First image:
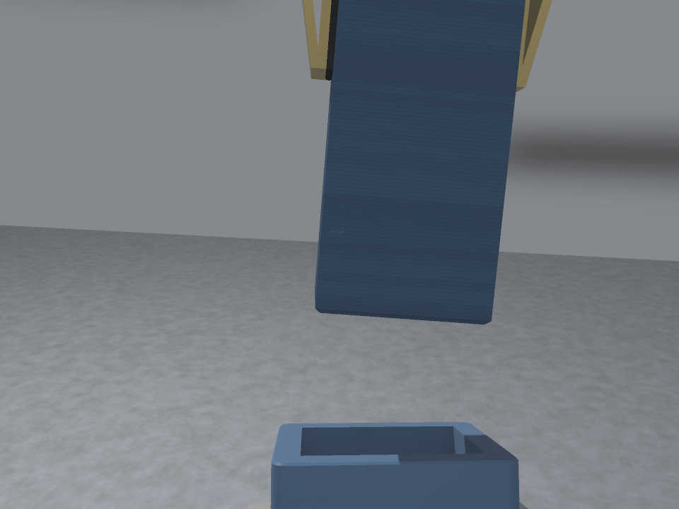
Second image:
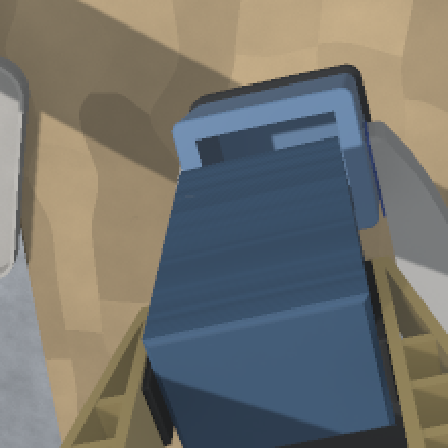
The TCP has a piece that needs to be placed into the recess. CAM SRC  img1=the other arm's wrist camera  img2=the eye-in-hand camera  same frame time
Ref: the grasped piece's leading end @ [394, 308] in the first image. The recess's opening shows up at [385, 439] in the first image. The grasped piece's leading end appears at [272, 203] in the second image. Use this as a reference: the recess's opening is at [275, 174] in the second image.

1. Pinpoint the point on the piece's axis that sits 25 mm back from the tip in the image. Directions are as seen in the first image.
[406, 181]

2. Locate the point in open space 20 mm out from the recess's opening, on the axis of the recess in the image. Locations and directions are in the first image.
[384, 336]

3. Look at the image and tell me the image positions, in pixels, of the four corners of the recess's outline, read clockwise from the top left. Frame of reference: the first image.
[302, 427], [453, 426], [485, 453], [300, 455]

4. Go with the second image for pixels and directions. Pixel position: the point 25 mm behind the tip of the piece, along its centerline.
[272, 260]

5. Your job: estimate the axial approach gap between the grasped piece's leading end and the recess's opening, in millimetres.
25.5

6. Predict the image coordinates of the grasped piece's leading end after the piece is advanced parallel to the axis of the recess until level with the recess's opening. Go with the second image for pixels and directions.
[284, 174]

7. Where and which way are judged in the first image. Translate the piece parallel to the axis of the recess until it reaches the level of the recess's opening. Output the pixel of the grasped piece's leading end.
[395, 439]

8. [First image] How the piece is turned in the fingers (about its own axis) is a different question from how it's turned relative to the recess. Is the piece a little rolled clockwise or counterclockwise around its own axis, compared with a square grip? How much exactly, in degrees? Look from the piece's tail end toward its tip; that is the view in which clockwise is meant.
0 degrees

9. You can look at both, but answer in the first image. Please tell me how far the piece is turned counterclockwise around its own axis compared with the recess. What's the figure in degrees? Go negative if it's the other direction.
0

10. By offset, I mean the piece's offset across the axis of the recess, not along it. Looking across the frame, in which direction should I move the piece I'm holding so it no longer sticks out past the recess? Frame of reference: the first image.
To the left.

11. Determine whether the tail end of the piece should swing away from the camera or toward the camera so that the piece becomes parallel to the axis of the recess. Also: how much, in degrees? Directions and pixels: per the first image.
10 degrees away

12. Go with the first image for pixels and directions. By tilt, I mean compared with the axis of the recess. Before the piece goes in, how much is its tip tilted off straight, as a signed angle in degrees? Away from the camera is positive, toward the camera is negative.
+10°

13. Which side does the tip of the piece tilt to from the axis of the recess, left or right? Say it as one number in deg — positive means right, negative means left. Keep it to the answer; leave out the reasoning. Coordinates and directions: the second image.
-6

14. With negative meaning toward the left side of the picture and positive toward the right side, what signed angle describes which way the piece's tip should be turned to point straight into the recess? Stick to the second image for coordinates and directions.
+6°
